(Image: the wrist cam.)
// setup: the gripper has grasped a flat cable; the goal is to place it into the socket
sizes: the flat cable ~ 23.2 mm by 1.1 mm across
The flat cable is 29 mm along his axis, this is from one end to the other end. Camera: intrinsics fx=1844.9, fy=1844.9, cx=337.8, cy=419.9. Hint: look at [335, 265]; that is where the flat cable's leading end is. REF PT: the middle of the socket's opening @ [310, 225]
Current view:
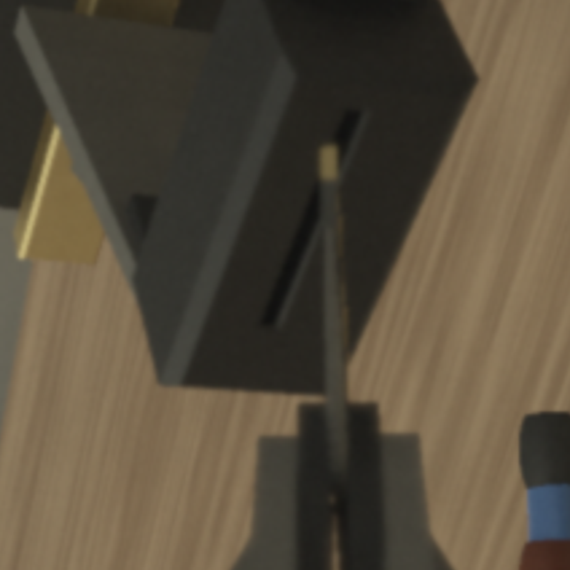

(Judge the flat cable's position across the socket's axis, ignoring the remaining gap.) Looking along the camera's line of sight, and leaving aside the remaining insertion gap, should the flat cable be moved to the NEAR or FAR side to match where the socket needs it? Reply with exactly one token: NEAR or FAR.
FAR
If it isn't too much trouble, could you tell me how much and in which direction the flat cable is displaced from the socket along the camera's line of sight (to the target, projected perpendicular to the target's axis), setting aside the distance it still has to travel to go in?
2 mm toward the camera
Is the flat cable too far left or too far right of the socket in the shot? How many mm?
Right, 1 mm
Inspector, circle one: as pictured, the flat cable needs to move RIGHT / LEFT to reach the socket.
Left
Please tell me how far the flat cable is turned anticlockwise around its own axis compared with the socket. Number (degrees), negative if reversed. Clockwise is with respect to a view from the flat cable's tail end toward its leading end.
22
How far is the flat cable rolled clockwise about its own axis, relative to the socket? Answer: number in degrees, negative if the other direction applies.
-22
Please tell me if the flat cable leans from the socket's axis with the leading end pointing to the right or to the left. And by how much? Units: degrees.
12° right
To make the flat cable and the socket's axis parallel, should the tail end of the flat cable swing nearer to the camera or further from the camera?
Further
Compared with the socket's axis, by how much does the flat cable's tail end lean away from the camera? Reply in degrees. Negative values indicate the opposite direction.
-7
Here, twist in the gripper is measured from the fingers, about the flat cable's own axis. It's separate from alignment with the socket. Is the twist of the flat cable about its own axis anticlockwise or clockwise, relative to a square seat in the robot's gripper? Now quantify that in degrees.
2° anticlockwise
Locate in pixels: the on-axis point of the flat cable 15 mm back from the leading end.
[337, 392]
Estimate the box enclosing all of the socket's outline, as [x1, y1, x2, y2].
[260, 111, 365, 328]
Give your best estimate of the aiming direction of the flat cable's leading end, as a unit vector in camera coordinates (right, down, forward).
[-0.01, -0.69, 0.72]
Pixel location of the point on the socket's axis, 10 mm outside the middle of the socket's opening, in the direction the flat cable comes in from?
[339, 305]
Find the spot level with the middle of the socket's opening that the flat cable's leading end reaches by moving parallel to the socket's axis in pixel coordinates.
[312, 201]
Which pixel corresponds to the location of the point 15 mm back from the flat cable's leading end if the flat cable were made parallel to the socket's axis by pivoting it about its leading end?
[383, 397]
